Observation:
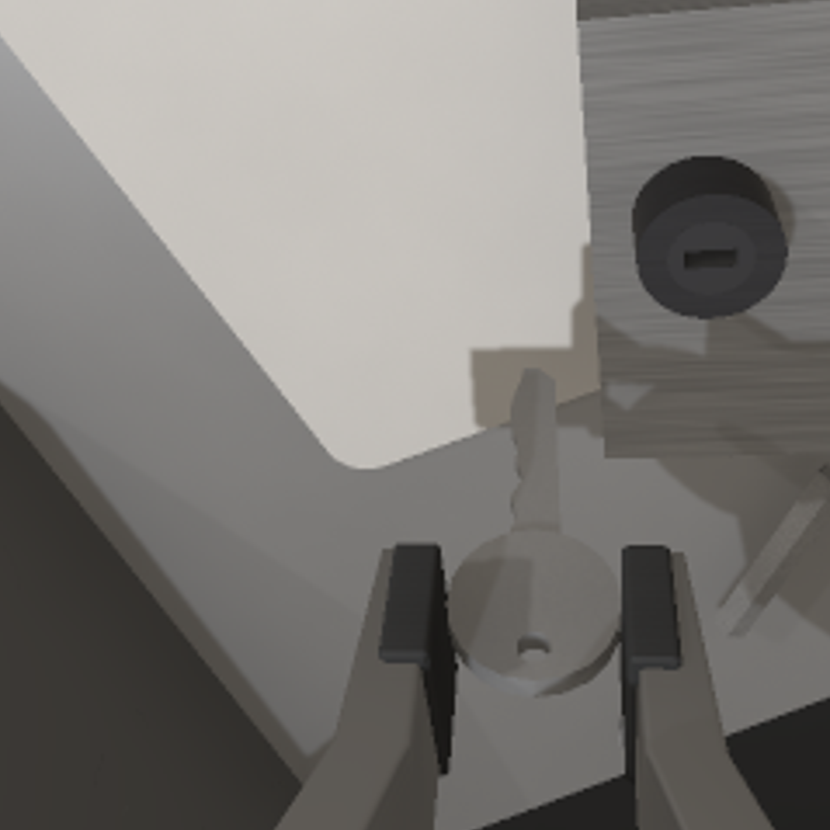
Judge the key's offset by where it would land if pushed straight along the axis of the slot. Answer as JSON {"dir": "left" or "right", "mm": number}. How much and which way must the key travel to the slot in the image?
{"dir": "right", "mm": 29}
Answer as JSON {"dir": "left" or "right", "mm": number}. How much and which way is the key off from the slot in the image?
{"dir": "left", "mm": 29}
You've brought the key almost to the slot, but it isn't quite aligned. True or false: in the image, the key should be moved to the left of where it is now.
False
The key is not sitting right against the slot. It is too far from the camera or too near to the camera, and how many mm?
Too far from the camera, by 13 mm.
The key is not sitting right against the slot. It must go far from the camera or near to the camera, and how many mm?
Near to the camera, by 13 mm.
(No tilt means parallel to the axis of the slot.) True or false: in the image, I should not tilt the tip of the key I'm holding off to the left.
True
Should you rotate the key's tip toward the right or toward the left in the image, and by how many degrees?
Toward the right, 2°
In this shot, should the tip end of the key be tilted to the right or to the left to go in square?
It should be tilted to the right.
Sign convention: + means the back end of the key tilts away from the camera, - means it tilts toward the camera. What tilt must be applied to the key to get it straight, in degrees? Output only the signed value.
-4
